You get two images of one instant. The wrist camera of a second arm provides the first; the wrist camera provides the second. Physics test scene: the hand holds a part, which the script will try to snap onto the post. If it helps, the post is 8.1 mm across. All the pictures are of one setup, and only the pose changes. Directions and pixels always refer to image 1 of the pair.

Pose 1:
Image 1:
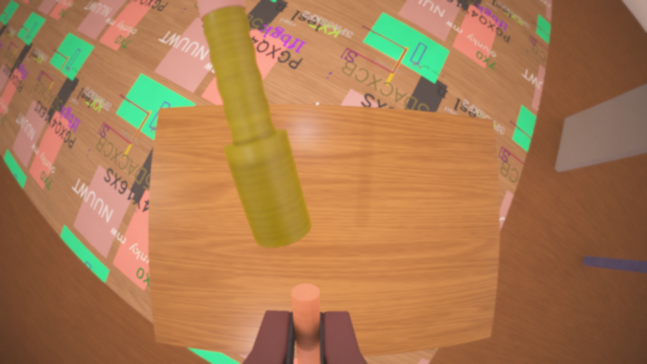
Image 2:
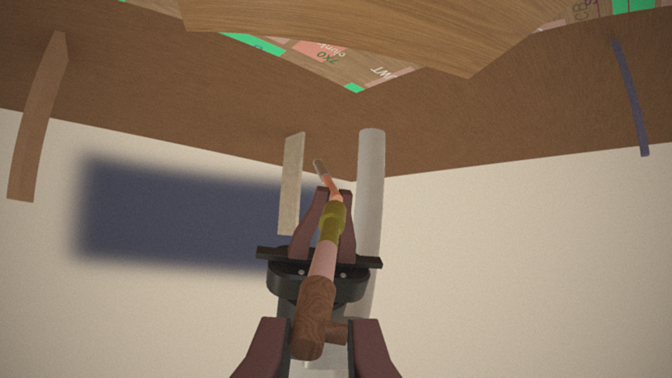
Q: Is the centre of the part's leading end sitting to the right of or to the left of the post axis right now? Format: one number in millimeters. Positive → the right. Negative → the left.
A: -5.1
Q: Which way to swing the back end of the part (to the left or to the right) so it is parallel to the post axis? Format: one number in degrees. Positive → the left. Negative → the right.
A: -13
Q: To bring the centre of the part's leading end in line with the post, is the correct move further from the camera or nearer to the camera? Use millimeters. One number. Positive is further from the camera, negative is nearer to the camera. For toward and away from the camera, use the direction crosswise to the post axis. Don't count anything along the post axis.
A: 0.6
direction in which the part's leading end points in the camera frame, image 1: [0.22, 0.92, 0.34]

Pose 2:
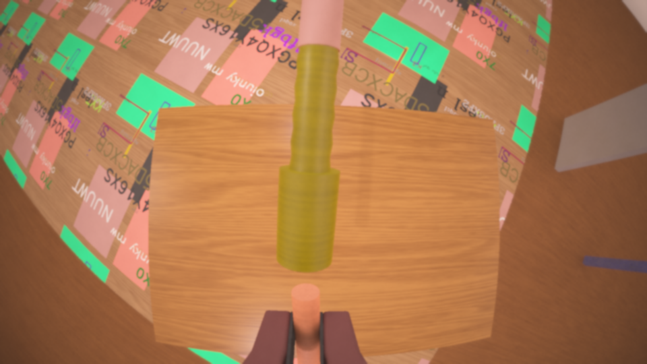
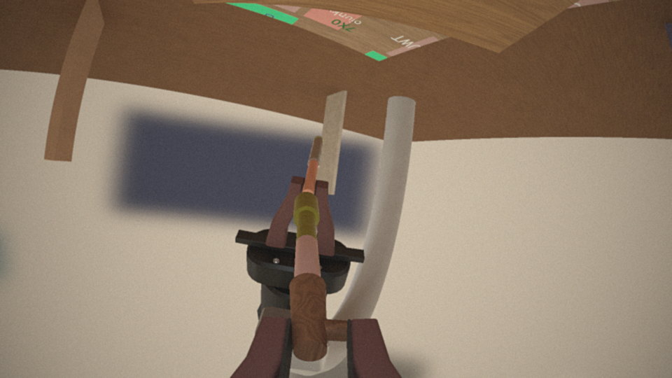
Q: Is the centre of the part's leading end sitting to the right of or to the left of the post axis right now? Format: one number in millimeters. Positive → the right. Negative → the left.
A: 0.0
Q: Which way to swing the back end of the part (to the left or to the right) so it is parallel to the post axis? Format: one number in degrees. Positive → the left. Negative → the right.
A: 5
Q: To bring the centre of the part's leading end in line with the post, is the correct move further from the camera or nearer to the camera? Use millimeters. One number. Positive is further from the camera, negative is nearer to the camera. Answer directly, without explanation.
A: 0.0
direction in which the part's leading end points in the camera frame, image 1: [-0.07, 0.98, 0.20]

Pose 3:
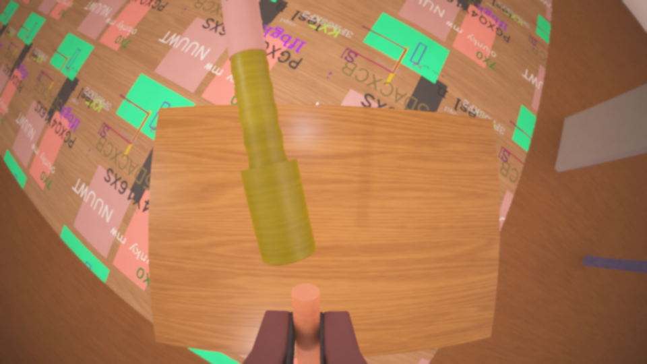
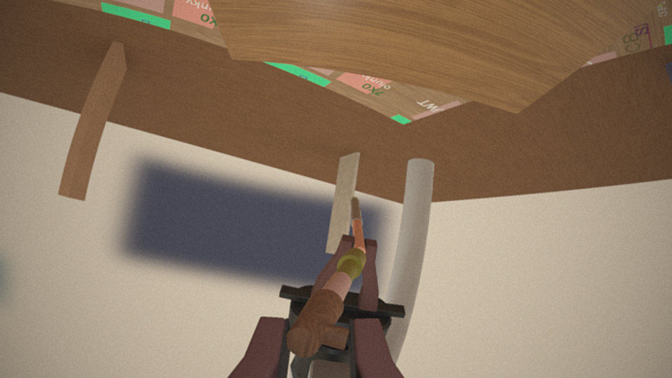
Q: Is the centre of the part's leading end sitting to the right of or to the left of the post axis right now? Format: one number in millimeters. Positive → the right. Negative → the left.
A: -3.9
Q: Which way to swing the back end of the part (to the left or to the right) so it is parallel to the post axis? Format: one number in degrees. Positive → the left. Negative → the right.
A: -10
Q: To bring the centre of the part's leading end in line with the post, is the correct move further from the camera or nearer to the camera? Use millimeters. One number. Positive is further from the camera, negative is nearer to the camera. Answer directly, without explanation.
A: -0.8
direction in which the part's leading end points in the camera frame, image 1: [0.20, 0.97, 0.11]

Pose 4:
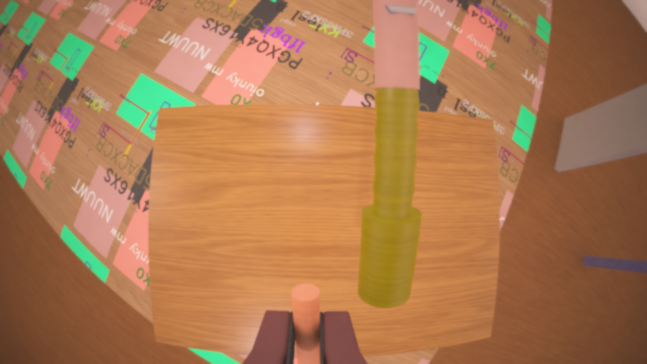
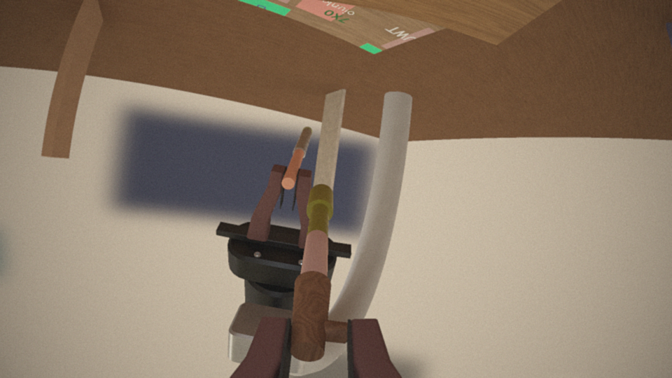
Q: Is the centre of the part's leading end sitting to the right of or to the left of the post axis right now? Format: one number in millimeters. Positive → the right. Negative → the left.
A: 22.2
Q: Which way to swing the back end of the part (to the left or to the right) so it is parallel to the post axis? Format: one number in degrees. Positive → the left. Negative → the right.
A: -1
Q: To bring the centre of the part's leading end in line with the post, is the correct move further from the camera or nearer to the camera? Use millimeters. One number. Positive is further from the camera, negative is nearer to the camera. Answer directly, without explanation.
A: 0.6
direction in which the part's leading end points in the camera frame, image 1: [0.01, 0.97, 0.26]

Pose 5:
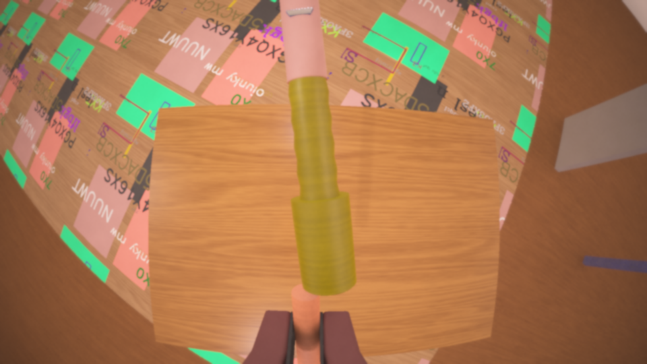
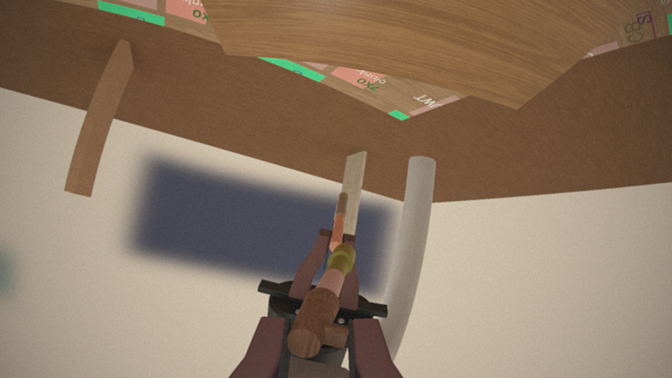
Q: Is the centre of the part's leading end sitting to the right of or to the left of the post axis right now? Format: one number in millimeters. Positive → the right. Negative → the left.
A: 6.8
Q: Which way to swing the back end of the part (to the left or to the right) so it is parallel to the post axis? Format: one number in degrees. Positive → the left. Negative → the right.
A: -6
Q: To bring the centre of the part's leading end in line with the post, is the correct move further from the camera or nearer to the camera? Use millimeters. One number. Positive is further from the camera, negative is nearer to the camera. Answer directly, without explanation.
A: 1.7
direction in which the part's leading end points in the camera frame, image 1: [0.11, 0.99, 0.11]

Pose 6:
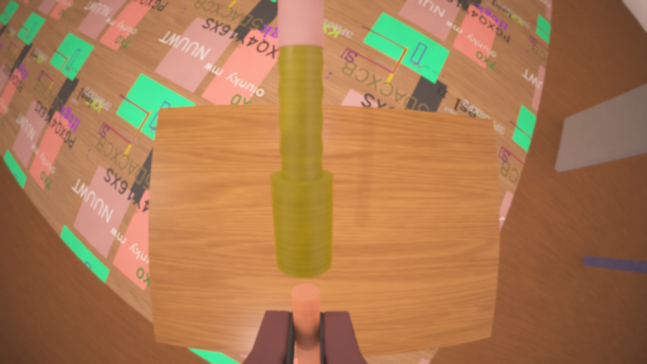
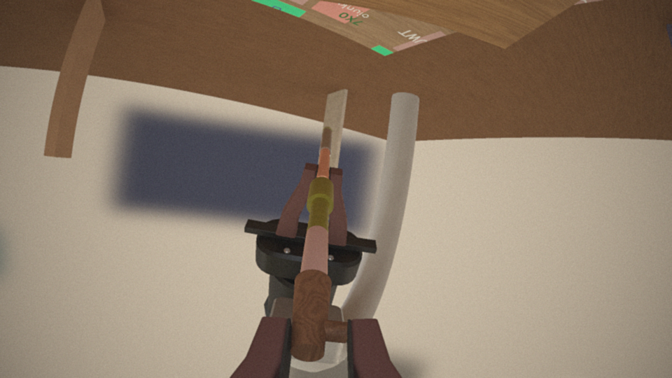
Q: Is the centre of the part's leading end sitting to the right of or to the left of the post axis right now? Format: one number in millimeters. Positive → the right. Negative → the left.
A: 0.0
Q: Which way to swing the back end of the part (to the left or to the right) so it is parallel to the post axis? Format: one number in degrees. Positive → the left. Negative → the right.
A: 0
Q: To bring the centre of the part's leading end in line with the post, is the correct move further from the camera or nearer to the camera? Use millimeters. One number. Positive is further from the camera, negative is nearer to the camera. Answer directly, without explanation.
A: 0.0
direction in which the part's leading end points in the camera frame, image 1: [0.00, 0.95, 0.30]
